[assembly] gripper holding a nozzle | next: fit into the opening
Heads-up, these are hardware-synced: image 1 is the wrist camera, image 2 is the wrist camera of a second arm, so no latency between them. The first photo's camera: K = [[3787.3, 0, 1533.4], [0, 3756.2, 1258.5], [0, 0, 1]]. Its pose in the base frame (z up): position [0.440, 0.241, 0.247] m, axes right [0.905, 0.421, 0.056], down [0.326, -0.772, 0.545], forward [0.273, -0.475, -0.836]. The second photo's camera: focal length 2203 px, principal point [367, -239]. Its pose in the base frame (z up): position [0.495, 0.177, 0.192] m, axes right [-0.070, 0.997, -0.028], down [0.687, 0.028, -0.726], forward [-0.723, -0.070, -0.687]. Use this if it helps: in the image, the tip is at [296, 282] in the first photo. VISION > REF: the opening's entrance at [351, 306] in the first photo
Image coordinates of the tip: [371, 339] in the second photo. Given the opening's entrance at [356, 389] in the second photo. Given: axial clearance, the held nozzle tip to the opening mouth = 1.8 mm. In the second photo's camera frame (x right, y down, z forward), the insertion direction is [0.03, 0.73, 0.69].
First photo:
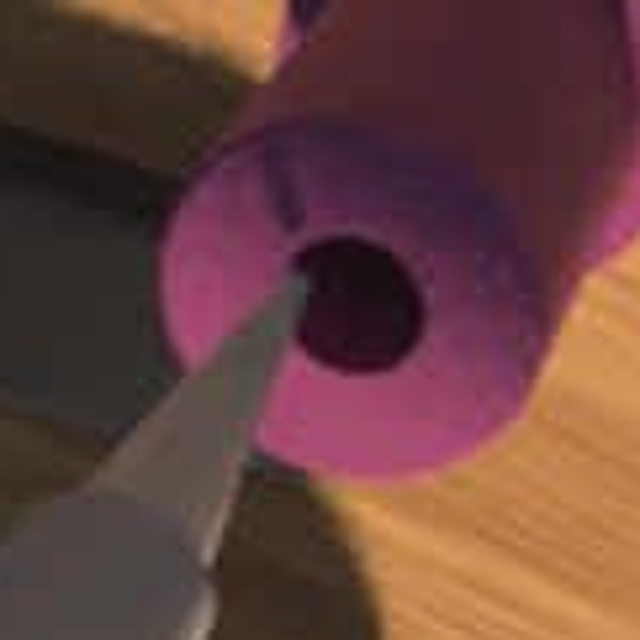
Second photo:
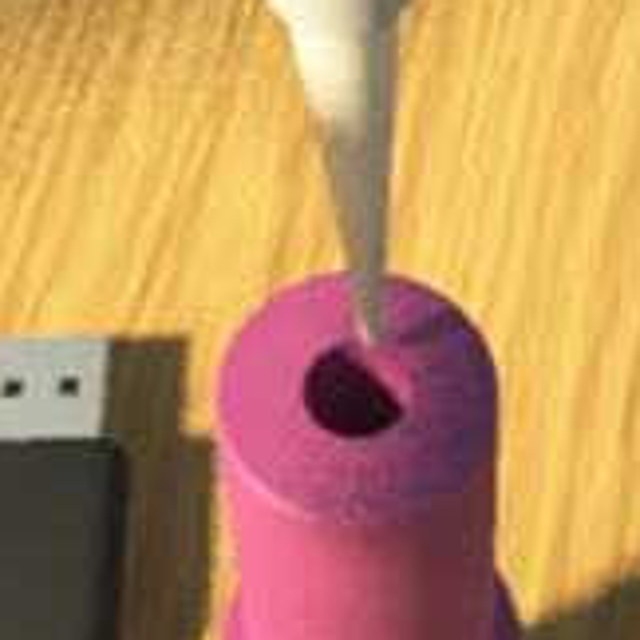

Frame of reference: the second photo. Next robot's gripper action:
Shift the nozzle 1 mm to the left and 2 mm nearer to the camera. Then push it straight in.
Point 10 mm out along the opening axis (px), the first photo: [305, 380]
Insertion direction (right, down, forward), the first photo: [-0.06, -0.55, 0.84]
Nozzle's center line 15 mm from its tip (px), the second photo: [360, 196]
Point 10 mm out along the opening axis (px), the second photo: [351, 297]
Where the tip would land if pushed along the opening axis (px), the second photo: [372, 354]
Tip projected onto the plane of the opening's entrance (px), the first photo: [304, 270]
